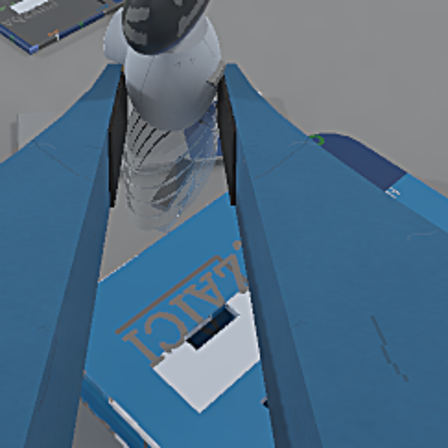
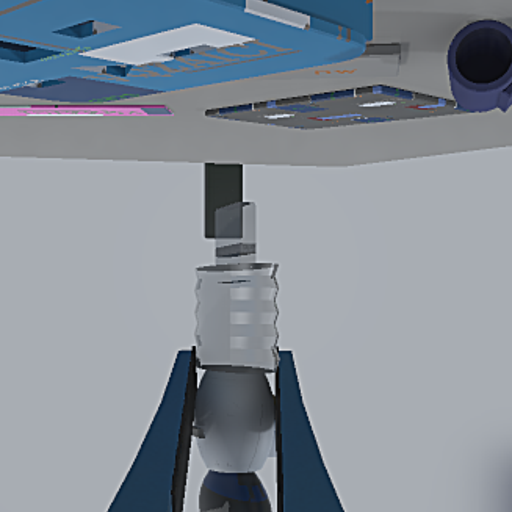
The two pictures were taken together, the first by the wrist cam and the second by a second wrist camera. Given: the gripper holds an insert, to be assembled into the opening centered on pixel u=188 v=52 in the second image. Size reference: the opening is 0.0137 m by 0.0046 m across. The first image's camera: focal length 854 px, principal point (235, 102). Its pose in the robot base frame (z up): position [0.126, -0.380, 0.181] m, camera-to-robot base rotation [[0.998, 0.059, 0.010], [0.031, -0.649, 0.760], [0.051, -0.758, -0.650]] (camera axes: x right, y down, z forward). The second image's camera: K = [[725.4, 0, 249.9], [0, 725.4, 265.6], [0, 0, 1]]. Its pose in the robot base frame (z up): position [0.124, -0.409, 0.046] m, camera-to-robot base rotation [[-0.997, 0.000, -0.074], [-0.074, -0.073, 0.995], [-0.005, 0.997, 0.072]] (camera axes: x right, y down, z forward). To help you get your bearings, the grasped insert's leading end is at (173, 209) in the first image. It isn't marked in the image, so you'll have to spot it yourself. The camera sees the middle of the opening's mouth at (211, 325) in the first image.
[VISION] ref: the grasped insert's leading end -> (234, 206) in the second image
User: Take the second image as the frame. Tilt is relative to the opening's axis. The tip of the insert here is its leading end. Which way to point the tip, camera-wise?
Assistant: Toward the camera.

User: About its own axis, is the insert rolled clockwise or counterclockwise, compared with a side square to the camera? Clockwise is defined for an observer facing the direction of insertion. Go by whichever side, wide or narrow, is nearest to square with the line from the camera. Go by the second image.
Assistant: clockwise

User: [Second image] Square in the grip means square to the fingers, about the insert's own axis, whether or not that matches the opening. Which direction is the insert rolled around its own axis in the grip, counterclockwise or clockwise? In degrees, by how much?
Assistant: clockwise, 27.3 degrees

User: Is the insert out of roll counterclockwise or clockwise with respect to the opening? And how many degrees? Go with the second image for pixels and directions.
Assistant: counterclockwise, 20.4 degrees

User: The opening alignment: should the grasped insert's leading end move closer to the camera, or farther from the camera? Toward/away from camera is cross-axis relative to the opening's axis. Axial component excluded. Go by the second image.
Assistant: closer

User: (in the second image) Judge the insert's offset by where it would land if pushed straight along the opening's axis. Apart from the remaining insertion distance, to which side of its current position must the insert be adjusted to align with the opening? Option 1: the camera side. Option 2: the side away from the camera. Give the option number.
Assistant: 1
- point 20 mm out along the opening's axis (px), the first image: (214, 270)
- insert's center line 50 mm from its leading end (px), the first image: (173, 42)
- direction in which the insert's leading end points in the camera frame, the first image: [-0.05, 0.66, 0.75]
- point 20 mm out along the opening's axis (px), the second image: (188, 156)
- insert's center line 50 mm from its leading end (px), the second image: (234, 448)
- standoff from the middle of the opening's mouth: 0.0297 m
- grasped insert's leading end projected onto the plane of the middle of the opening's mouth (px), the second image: (235, 61)
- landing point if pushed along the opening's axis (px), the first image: (173, 294)

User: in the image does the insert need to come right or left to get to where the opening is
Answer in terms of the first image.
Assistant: right

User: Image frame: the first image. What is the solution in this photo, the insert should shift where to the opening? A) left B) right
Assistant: B
